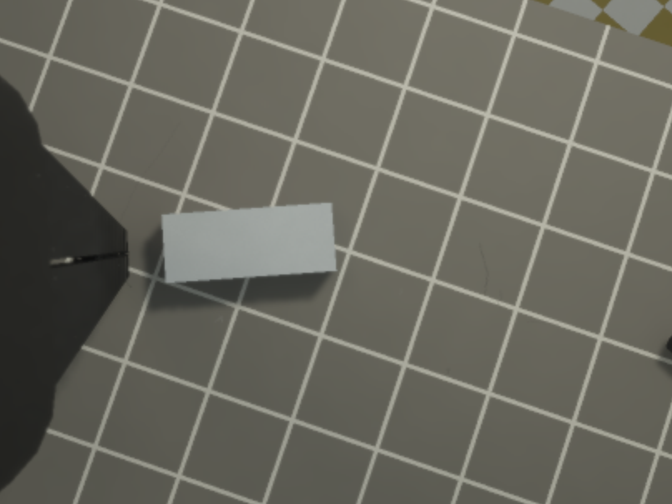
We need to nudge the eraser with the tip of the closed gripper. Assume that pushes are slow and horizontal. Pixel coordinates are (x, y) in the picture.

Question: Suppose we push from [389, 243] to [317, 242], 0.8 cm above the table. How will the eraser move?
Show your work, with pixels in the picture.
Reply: In the picture, it goes mostly left.
The center of mass is at [250, 242].
The push's line passes through the center of mass.
Pushing left, through the center of mass, slides it with almost no turn.
Answer: It slides along with almost no turn.
